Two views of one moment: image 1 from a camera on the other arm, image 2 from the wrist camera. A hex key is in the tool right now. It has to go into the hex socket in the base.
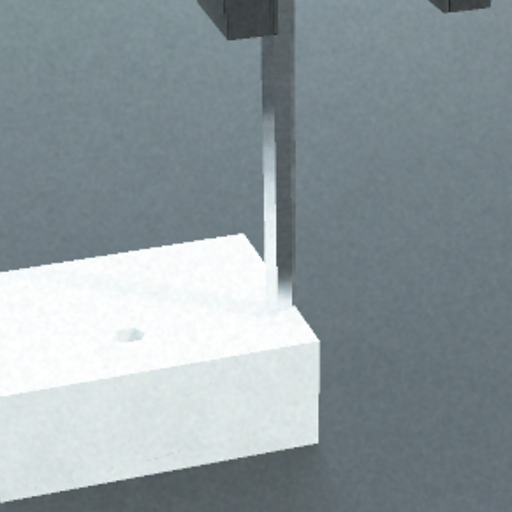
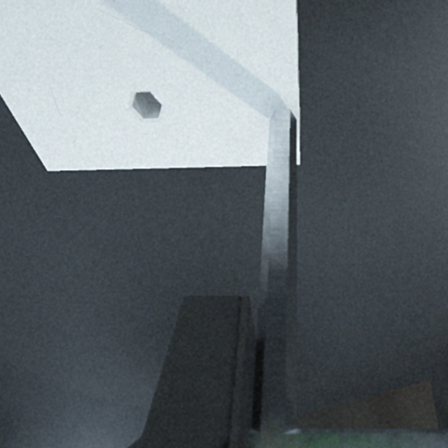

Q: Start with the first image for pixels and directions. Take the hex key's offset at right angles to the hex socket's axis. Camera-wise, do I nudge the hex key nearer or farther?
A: nearer
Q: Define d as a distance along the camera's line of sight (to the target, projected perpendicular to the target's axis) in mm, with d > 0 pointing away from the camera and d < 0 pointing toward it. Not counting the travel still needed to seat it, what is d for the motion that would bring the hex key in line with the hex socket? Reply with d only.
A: -5.4
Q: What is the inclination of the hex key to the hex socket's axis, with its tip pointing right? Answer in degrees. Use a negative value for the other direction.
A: 0
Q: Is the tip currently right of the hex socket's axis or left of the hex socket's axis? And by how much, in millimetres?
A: Right, 31.1 mm
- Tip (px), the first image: (281, 304)
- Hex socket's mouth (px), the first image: (128, 333)
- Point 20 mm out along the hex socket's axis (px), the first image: (121, 242)
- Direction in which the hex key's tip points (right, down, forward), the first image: [0.05, 0.81, 0.58]
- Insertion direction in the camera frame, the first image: [0.05, 0.81, 0.58]
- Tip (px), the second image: (283, 119)
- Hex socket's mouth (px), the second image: (146, 107)
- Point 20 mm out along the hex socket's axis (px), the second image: (128, 162)
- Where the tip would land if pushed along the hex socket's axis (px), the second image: (283, 114)
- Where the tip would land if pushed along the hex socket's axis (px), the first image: (281, 313)
